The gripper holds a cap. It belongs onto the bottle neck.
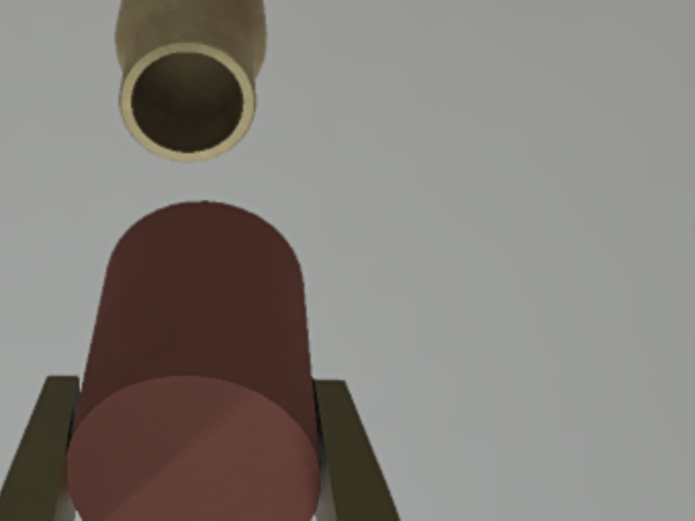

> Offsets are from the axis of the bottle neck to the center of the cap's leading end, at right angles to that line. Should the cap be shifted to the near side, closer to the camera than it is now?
Yes
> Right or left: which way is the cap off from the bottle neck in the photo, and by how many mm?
Right, 3 mm
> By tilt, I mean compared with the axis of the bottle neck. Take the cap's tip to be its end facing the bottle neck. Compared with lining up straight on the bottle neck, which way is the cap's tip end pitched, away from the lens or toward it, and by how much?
Away from the lens, 2°
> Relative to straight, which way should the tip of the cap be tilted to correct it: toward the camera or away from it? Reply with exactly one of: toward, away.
toward
